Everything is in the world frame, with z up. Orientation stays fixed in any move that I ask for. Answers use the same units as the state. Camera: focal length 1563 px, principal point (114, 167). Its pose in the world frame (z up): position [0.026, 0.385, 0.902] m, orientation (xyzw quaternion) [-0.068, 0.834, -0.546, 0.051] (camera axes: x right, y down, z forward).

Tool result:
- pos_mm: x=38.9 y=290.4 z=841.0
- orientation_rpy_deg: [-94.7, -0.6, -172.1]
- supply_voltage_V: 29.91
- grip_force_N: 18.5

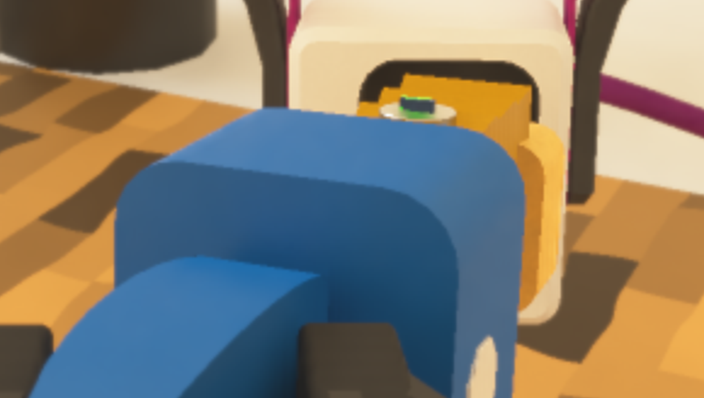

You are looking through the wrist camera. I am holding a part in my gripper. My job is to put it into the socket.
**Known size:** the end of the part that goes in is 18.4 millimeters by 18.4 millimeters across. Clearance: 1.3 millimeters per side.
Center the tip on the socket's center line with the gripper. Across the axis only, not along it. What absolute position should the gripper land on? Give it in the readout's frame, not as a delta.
x=42.1 y=290.4 z=840.0
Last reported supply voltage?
29.91 V
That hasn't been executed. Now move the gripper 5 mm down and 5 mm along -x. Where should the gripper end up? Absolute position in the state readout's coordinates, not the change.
x=33.9 y=290.4 z=836.0
